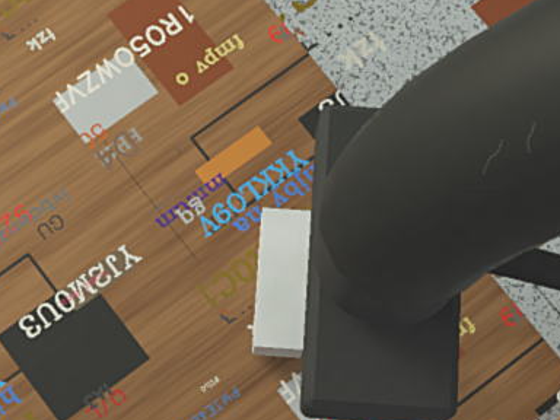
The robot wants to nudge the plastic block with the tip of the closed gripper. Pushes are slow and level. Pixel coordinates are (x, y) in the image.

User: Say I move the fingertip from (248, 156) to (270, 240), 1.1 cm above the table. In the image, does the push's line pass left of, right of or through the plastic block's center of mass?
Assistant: Through it

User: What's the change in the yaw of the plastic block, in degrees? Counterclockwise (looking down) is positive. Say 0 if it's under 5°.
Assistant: 0
